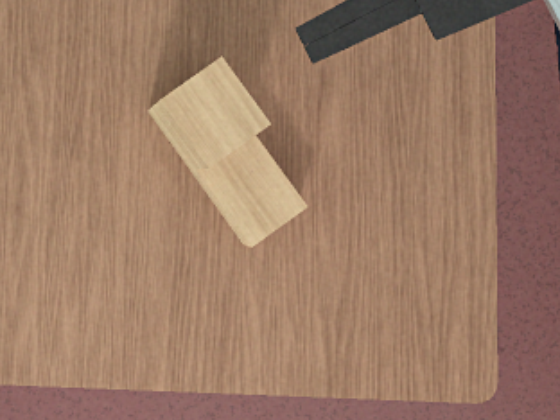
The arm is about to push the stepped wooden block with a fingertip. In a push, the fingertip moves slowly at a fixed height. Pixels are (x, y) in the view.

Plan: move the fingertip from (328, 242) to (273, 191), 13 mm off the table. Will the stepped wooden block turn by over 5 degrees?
No.
